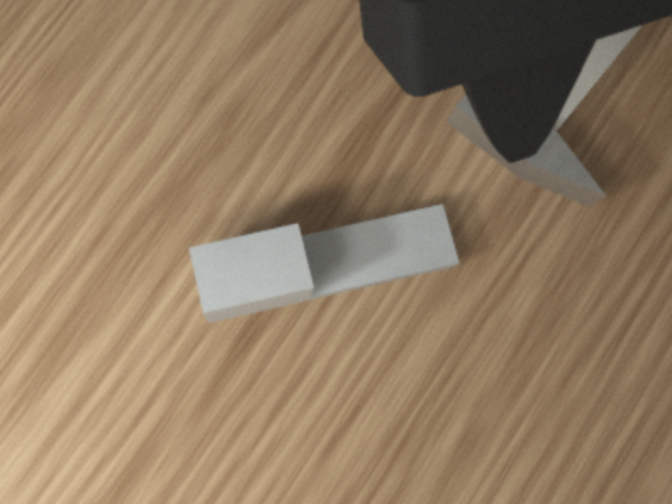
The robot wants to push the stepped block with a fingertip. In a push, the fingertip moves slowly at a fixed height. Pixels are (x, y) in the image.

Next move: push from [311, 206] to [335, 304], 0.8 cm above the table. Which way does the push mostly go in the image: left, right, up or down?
down

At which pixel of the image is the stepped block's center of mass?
[289, 268]

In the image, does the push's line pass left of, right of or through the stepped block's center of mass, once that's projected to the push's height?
Right of it

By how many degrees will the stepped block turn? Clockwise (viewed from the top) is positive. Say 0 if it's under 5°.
40
